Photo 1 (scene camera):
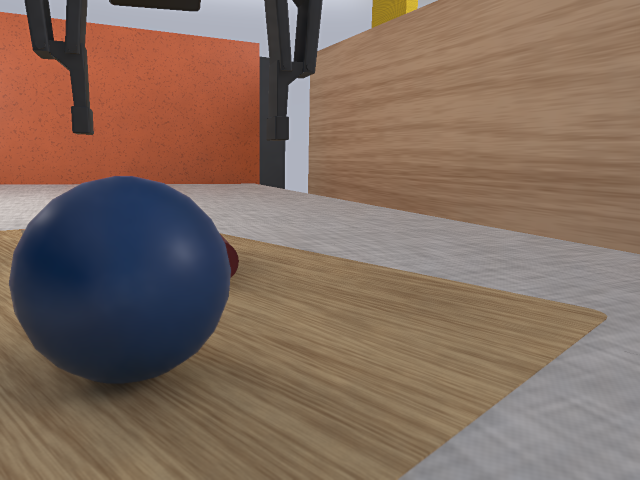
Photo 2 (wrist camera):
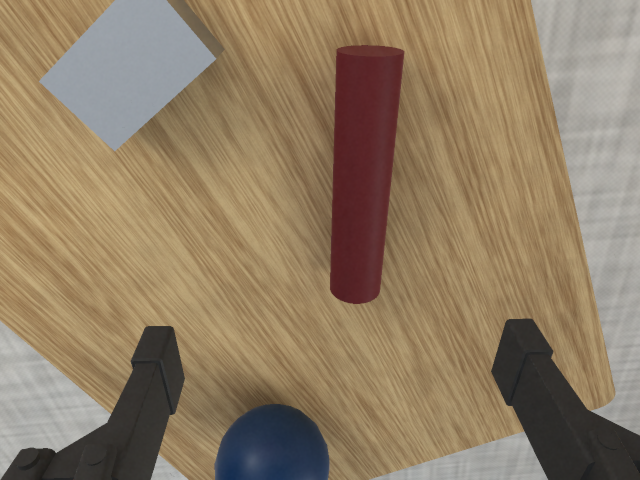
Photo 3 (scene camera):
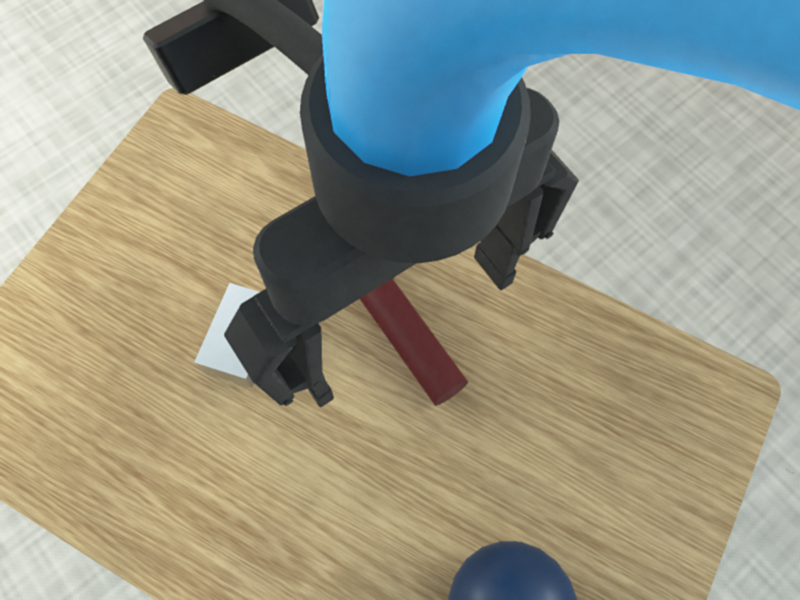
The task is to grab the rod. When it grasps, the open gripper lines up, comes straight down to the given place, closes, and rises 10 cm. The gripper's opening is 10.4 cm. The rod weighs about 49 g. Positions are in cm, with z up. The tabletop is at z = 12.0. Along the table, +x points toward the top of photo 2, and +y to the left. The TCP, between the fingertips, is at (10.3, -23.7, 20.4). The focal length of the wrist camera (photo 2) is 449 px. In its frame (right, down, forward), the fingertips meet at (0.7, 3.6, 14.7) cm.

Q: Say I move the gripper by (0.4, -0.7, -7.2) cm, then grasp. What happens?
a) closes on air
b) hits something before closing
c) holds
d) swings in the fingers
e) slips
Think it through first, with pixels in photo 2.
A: Open fingertips: (229, 230) and (455, 227)
Their height above the table: 1.3 cm
Way in: clear.
The fingers overlap it by 1.3 cm from their tips.
Width at the pads: 2.5 cm
Once gripped, the pads press on it head-on.
Weight: about 49 g
Center of mass: (361, 186), 2.1 cm horizontally from the middle of where it's gripped
The pads can hold that.
Answer: c

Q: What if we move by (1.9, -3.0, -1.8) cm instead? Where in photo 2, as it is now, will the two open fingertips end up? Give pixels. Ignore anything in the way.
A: (274, 270) and (576, 265)

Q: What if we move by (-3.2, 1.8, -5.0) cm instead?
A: (177, 323) and (405, 318)

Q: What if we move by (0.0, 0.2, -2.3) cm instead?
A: (187, 307) and (468, 302)

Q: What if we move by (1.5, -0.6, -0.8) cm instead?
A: (195, 301) and (514, 295)
